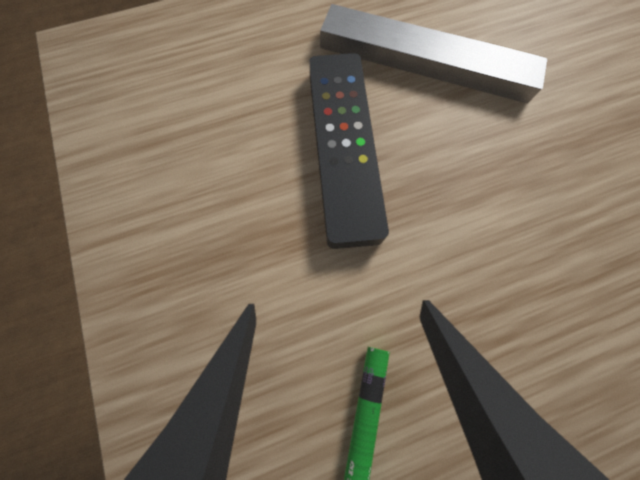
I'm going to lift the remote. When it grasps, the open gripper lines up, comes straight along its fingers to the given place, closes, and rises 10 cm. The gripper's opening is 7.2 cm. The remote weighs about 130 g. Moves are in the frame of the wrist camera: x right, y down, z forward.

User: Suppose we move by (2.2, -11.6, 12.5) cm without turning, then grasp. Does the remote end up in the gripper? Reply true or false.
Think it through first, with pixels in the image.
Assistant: Open fingertips: (313, 139) and (398, 138)
Their height above the table: 1.7 cm
Way in: clear.
The fingers overlap it by 0.9 cm from their tips.
Width at the pads: 4.7 cm
Once gripped, the pads press on it about 5° from head-on.
Weight: about 130 g
Center of mass: (344, 145)
The pads can hold that.
Answer: true
